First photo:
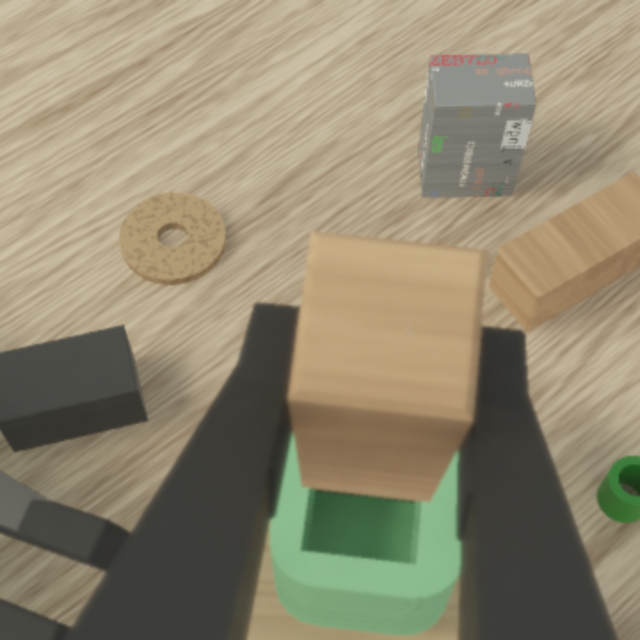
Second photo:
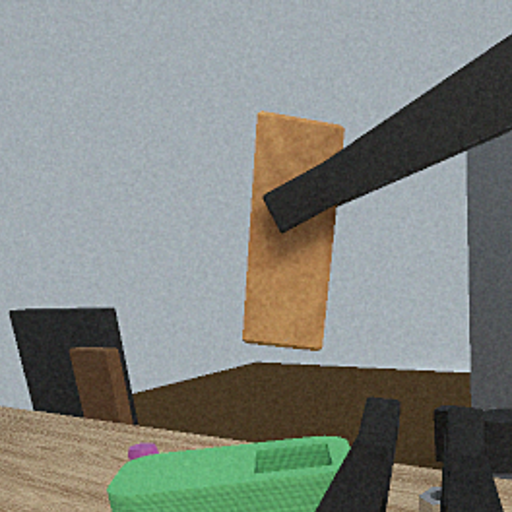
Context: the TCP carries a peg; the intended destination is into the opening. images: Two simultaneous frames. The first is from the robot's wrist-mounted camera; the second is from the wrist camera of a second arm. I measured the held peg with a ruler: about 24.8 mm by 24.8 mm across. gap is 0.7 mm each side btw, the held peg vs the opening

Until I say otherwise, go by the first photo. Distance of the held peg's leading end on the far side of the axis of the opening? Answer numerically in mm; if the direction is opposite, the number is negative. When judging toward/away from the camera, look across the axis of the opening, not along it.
-1

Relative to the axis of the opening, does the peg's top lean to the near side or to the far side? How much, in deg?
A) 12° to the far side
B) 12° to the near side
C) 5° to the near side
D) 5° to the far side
B

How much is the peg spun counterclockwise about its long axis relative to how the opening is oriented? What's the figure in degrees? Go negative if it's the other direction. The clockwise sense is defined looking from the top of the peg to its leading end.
0
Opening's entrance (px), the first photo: [364, 503]
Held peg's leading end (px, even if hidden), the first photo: [372, 434]
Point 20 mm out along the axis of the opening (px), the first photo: [368, 469]
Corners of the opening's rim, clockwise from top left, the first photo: [314, 446], [425, 458], [416, 564], [300, 550]
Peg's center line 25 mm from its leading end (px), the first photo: [378, 399]
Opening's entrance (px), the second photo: [292, 457]
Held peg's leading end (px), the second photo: [281, 343]
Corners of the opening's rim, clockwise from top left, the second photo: [255, 450], [326, 442], [333, 464], [254, 473]
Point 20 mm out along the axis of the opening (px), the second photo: [286, 401]
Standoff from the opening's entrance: 40 mm
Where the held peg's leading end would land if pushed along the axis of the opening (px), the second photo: [295, 457]
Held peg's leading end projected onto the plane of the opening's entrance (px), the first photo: [364, 507]
